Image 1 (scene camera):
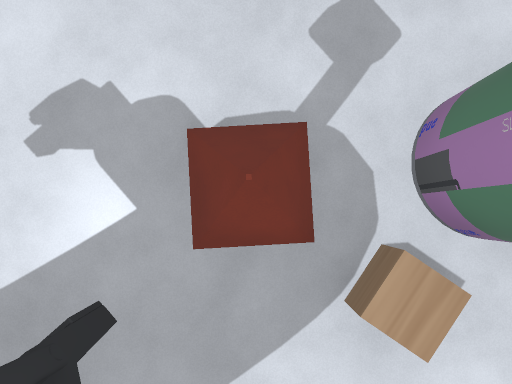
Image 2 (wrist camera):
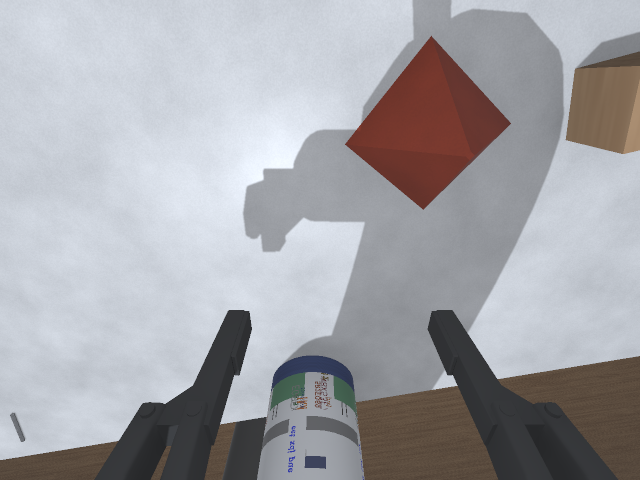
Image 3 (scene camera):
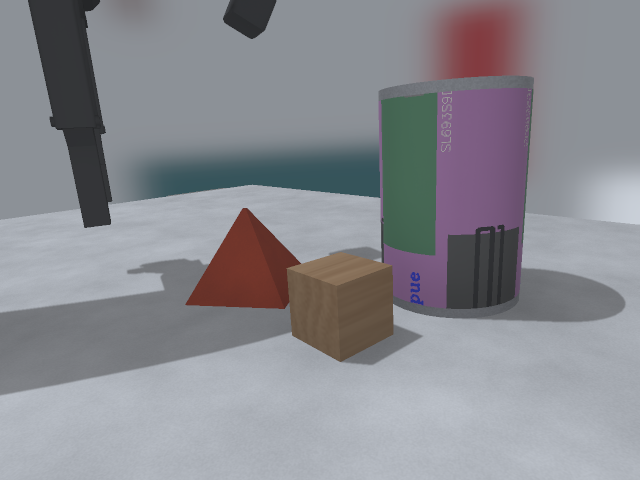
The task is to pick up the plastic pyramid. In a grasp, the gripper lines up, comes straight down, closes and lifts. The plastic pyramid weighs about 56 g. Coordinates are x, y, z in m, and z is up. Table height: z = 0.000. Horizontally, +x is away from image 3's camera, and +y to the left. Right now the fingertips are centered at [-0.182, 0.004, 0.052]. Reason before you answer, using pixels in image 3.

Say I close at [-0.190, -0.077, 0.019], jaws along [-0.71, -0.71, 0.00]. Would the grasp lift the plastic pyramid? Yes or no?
Open fingertips: [200, 249] and [282, 273]
Their height above the table: 0.019 m
Way in: clear.
The fingers overlap it by 0.031 m from their tips.
They meet a corner or a slope.
That's too steep for friction to hold.
Answer: No
